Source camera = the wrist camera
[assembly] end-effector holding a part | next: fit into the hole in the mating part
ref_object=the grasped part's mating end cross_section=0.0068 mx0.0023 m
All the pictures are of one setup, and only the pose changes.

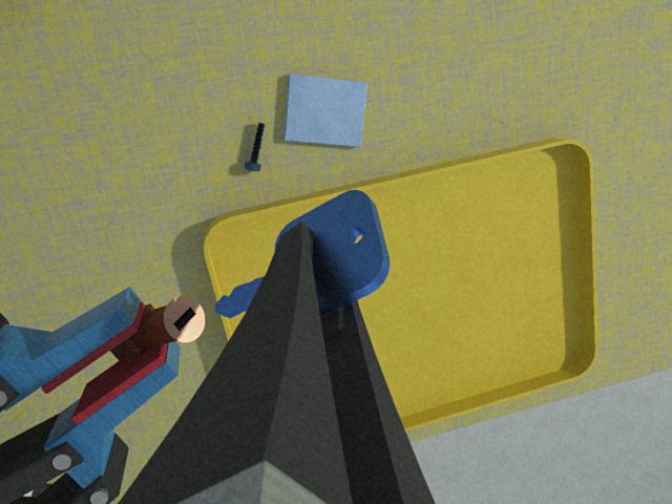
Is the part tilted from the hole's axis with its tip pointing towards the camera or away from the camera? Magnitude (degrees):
19.1° towards
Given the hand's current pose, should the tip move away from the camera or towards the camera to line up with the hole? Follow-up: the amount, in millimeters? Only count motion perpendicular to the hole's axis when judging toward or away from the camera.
0.1 mm away
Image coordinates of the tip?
(217, 310)
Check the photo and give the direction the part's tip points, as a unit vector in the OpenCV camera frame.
[-0.84, 0.42, 0.36]
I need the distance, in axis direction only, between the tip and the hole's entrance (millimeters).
15.5

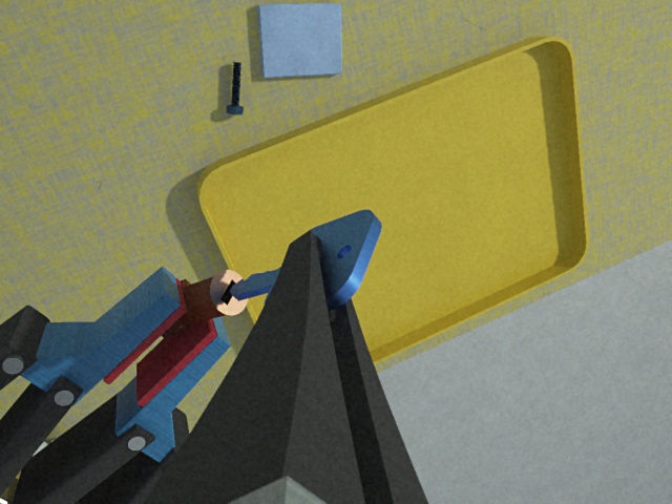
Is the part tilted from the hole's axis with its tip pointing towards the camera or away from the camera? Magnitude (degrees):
0.0°
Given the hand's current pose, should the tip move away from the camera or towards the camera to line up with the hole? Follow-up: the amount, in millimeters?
0.0 mm
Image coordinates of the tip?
(234, 290)
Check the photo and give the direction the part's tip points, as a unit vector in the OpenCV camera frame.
[-0.73, 0.23, 0.65]
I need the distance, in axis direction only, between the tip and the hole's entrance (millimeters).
2.2

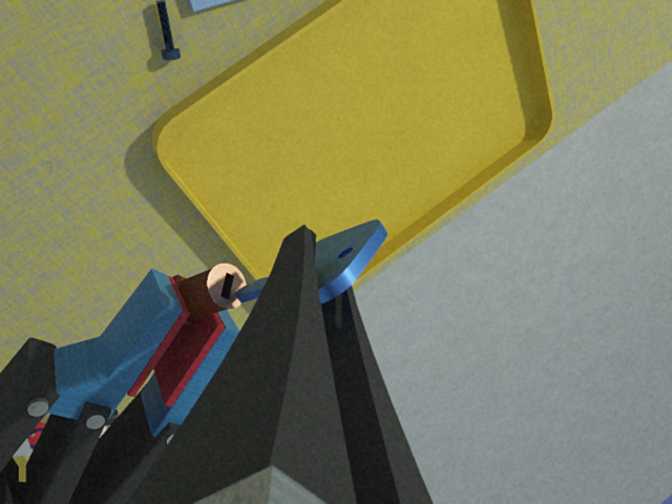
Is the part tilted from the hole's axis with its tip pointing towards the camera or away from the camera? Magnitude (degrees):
0.6° away
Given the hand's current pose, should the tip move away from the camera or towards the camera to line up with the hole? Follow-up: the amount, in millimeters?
1.6 mm towards
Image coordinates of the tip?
(239, 294)
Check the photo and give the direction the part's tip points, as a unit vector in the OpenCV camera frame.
[-0.70, 0.24, 0.67]
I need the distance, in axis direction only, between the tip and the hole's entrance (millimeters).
1.8

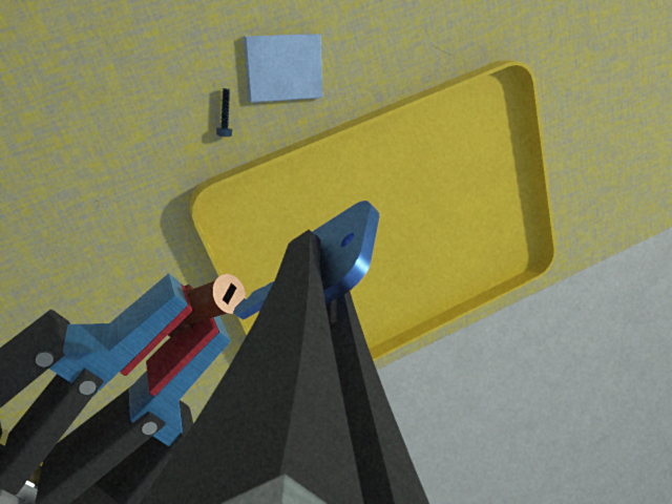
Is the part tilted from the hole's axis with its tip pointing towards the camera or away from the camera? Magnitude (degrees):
3.5° towards
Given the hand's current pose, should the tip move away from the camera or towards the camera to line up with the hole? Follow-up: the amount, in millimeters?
17.8 mm away
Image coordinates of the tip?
(237, 312)
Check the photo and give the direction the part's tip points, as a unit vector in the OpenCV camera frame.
[-0.71, 0.42, 0.56]
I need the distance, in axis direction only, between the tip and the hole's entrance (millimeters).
22.1

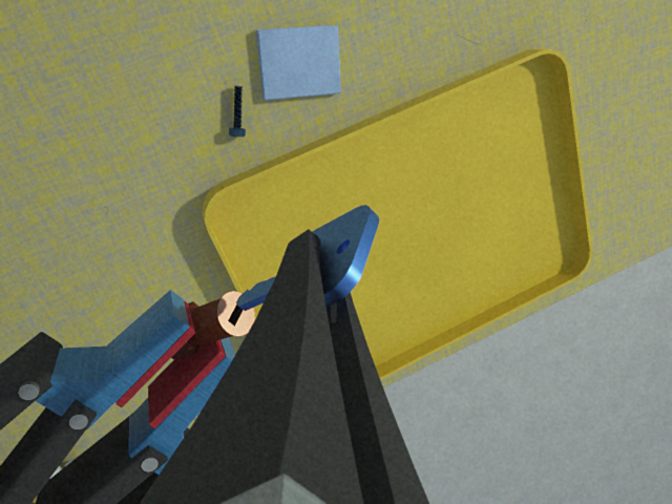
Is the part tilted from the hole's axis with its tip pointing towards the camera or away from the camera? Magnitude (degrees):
0.4° away
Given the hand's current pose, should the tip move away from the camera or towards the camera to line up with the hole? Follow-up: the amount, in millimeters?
2.1 mm away
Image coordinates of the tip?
(240, 302)
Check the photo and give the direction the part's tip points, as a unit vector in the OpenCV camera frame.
[-0.68, 0.33, 0.65]
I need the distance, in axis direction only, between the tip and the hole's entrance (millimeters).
5.9

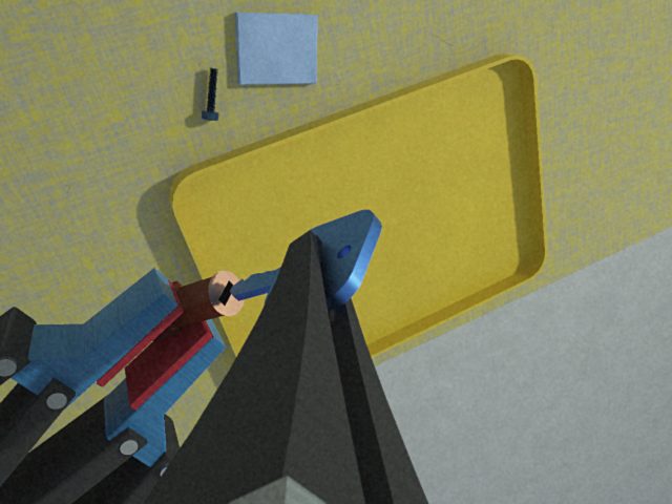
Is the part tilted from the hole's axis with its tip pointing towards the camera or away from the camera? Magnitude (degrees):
5.1° away
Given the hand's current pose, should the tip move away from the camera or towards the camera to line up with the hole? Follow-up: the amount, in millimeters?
0.0 mm
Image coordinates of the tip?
(234, 290)
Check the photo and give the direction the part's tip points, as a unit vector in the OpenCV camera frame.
[-0.73, 0.23, 0.65]
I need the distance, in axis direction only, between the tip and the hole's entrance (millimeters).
3.0

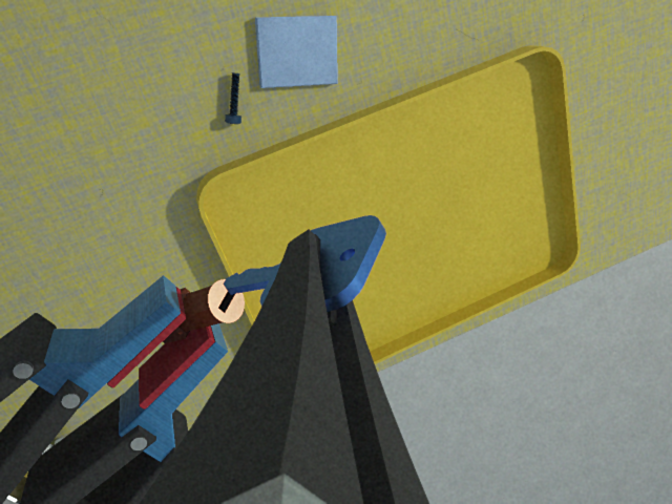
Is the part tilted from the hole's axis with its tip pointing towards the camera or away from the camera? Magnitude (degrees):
3.2° towards
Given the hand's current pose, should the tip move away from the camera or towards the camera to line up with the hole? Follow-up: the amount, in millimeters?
6.2 mm away
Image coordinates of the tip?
(227, 283)
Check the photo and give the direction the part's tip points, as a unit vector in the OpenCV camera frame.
[-0.78, 0.16, 0.61]
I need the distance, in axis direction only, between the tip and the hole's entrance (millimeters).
10.4

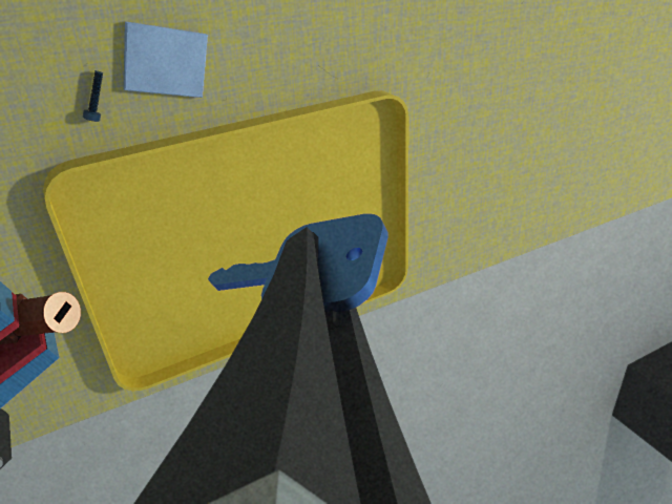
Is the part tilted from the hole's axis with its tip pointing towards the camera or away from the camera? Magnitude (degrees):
0.0°
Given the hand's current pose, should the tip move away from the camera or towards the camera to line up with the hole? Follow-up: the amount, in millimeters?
2.2 mm away
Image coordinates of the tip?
(211, 279)
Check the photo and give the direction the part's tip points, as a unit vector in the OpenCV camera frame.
[-0.88, 0.13, 0.45]
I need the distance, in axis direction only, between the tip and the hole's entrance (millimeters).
62.7
